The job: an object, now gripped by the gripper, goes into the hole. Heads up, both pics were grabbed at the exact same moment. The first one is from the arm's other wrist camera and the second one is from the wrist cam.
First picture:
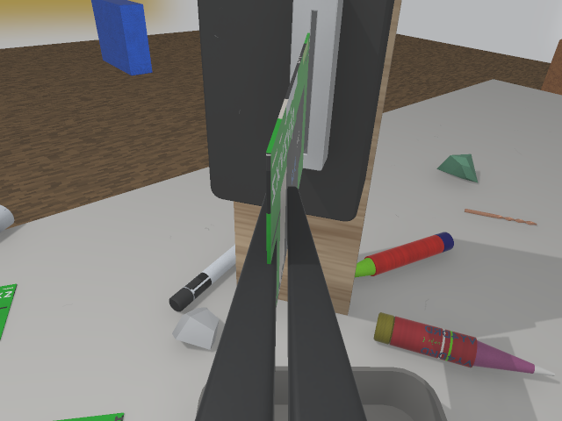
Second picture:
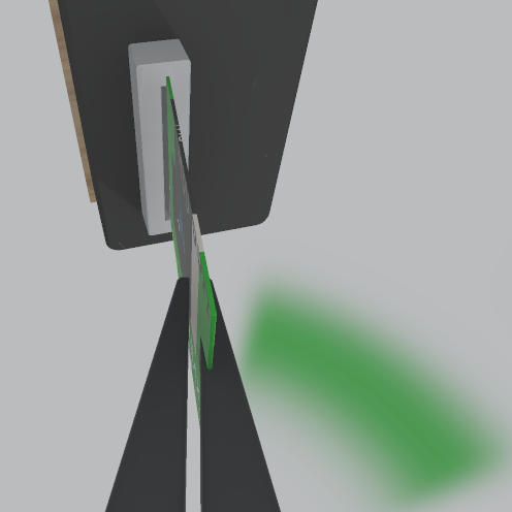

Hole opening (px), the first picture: (309, 89)
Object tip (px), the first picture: (304, 106)
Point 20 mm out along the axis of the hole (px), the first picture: (296, 104)
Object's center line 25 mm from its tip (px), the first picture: (298, 136)
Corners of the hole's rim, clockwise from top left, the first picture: (311, 11), (317, 12), (306, 153), (302, 152)
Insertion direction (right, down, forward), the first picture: [0.28, -0.51, 0.81]
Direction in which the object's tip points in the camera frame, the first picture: [0.14, -0.60, 0.79]
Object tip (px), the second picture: (170, 159)
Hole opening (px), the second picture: (166, 163)
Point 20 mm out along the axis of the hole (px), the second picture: (181, 202)
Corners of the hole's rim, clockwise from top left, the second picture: (161, 88), (168, 87), (170, 219), (165, 220)
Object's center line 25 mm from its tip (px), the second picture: (177, 208)
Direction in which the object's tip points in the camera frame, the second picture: [-0.12, -0.77, 0.62]
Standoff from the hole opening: 5.1 mm
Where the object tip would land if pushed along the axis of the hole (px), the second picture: (166, 149)
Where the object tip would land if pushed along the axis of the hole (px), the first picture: (307, 103)
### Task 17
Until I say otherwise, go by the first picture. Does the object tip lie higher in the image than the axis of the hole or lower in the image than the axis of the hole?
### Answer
Lower
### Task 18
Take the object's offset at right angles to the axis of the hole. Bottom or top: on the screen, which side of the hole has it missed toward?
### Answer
bottom
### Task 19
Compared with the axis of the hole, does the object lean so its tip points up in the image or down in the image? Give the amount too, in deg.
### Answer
5° up
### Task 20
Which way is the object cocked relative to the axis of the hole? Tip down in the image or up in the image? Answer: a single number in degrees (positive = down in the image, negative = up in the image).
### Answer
-5
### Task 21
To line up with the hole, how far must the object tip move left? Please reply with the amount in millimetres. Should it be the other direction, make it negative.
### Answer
-0.2
